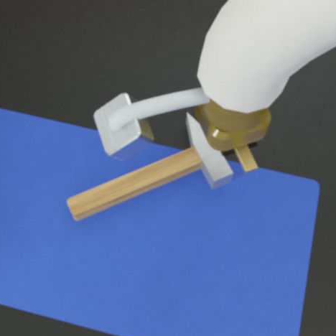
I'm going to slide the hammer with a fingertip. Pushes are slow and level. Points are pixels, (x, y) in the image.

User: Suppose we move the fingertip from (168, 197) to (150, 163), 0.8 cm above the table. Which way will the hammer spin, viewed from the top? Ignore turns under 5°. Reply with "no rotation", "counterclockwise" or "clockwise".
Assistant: clockwise

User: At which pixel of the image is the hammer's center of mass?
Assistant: (200, 157)
